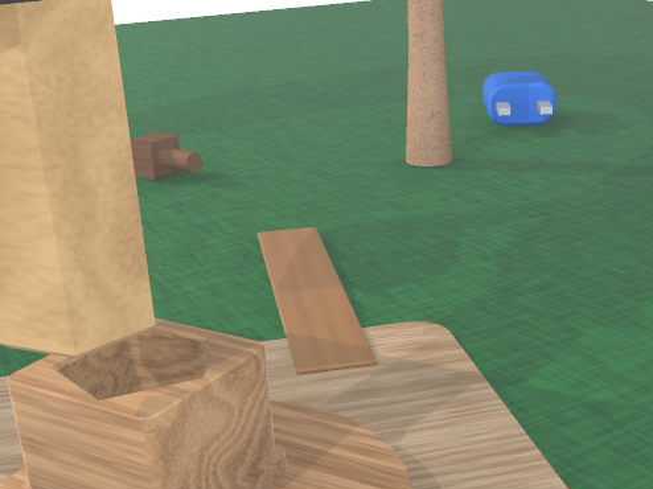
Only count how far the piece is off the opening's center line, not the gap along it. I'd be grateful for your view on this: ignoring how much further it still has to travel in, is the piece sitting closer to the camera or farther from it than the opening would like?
closer

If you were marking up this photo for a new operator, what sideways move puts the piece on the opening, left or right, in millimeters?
Right, 9.4 mm

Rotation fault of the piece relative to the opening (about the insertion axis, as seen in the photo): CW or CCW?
CCW
